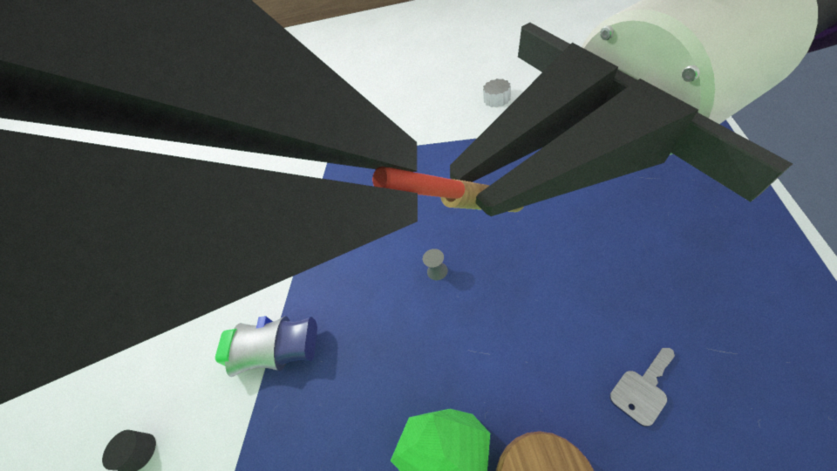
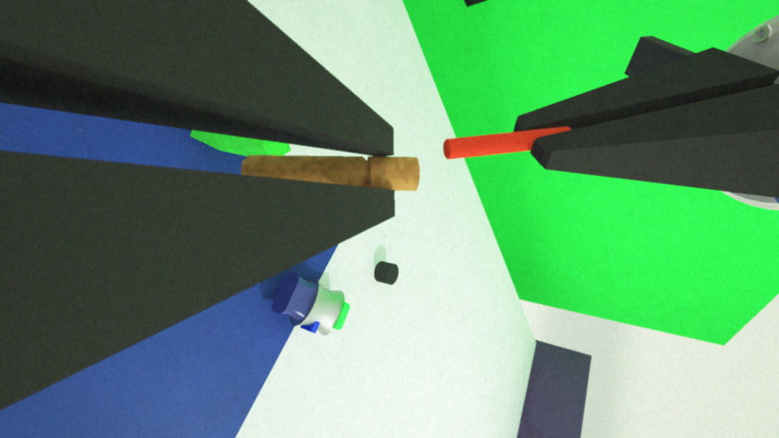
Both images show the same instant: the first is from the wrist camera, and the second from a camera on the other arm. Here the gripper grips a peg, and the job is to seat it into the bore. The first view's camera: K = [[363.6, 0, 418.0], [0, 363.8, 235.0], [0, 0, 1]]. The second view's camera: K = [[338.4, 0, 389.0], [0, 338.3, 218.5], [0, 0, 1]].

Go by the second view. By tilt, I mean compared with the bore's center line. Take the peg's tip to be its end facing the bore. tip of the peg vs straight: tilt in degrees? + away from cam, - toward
+3.2°
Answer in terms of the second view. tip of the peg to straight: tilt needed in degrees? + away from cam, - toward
-3.2°
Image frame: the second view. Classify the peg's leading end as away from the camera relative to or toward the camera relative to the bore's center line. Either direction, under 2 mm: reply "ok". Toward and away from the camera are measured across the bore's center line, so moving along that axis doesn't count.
Toward
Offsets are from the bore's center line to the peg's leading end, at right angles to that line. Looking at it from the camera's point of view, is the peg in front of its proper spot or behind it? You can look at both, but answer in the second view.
front
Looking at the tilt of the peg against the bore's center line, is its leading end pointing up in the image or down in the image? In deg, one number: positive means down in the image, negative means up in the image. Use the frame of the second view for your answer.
6.5
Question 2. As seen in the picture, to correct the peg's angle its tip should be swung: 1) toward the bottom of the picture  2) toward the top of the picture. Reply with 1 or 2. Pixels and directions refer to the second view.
2
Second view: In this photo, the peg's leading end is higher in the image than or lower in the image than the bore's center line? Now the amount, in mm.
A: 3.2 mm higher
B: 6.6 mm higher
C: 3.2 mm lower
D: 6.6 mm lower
B
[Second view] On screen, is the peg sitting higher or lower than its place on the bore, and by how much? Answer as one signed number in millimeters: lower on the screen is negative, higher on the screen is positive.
+6.6 mm
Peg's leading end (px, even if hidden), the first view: (457, 189)
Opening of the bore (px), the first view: (451, 193)
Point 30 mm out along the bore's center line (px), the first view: (382, 185)
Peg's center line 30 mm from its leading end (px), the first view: (393, 180)
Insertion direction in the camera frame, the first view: [0.68, -0.01, 0.73]
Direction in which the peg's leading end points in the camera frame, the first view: [0.59, -0.03, 0.81]
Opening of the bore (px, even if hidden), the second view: (415, 173)
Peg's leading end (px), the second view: (445, 149)
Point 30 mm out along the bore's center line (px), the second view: (514, 174)
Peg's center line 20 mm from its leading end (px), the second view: (516, 141)
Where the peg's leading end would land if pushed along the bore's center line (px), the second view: (420, 149)
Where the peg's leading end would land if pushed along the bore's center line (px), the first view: (471, 191)
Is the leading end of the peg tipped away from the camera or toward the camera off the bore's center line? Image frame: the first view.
Away
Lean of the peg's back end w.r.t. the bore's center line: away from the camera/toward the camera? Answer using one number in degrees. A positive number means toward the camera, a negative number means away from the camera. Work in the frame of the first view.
7.2
